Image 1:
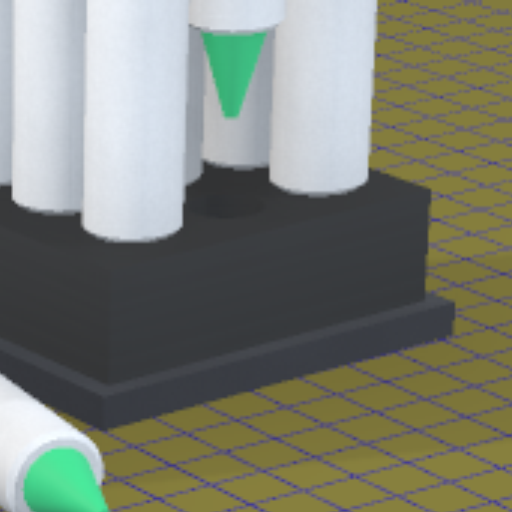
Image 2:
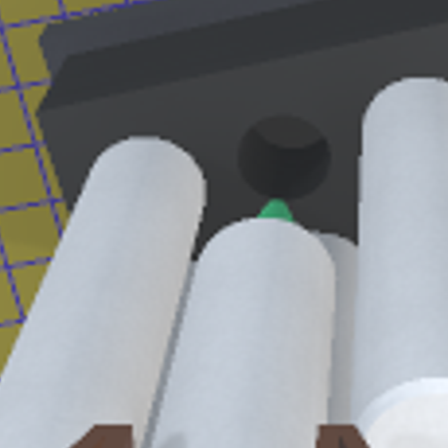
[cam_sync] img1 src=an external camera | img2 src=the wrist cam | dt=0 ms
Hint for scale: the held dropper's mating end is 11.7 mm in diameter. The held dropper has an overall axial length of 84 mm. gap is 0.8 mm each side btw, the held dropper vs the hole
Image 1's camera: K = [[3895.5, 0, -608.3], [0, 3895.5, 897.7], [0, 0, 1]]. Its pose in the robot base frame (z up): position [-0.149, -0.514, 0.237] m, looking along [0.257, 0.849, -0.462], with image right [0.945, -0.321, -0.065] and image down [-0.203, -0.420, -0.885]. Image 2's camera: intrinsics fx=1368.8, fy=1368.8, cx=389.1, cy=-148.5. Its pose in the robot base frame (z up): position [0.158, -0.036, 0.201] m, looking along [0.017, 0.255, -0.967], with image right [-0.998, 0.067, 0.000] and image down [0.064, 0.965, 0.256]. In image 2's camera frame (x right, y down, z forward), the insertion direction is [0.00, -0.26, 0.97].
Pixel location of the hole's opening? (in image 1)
[226, 205]

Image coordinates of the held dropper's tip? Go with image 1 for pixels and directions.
[230, 116]

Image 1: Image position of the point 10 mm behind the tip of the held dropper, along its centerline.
[233, 58]

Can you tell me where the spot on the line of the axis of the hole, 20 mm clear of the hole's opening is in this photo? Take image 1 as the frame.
[230, 90]

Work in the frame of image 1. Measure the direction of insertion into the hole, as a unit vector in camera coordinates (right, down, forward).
[0.06, 0.88, 0.46]

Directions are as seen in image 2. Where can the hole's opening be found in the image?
[283, 158]

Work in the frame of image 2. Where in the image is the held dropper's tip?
[277, 208]

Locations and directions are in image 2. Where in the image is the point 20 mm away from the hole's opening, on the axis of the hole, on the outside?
[272, 232]

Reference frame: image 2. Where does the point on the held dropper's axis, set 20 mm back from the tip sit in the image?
[263, 295]

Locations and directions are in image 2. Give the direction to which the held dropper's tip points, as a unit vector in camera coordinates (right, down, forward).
[0.00, -0.25, 0.97]

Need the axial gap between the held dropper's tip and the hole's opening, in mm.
16 mm

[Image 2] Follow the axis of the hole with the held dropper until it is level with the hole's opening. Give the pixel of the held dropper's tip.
[286, 150]

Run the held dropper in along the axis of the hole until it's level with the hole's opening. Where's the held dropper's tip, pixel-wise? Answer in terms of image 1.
[227, 208]

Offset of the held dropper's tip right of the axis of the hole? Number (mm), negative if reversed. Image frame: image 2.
0

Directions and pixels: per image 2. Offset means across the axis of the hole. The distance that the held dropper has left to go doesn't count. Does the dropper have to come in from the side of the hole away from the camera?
No

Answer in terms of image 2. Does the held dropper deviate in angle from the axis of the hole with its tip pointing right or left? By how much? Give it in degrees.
0°

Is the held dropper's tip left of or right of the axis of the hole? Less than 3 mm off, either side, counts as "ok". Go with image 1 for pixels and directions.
ok

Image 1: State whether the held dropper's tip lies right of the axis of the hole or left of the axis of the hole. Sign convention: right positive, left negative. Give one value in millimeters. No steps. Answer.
0
